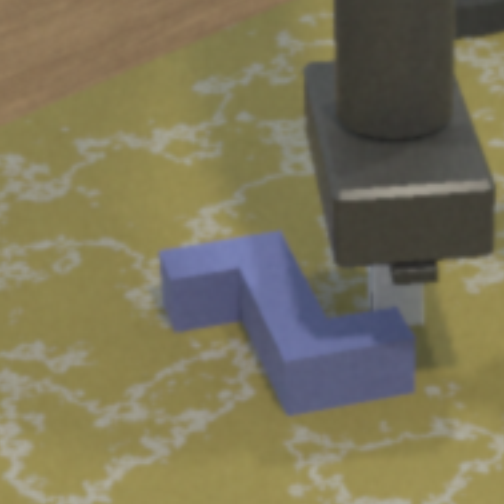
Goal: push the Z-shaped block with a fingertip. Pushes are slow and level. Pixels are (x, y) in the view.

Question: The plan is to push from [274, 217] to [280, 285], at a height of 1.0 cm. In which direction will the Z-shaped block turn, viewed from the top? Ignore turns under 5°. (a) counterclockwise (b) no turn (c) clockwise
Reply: b
